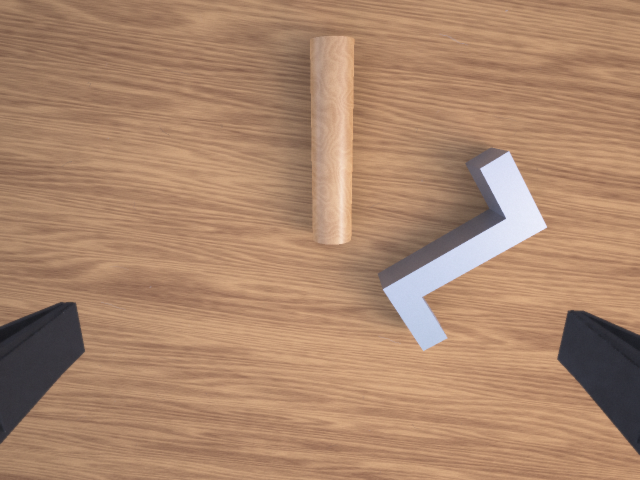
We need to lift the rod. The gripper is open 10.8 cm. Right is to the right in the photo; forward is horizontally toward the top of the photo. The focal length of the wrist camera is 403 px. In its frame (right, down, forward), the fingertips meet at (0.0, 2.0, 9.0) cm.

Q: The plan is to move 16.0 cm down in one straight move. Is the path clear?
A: Yes
